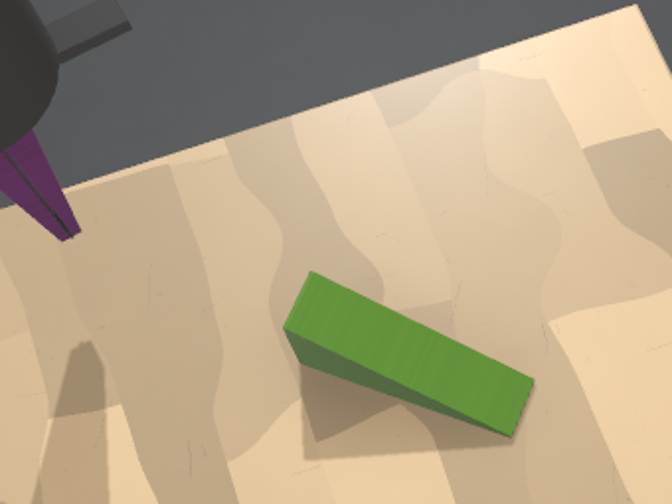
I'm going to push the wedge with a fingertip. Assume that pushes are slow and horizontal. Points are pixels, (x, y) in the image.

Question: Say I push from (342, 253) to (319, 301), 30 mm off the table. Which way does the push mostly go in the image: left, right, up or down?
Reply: down

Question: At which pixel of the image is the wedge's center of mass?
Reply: (382, 350)

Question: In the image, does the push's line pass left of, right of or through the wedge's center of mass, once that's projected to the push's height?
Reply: Left of it

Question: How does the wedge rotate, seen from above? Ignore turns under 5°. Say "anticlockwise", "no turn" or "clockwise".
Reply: anticlockwise
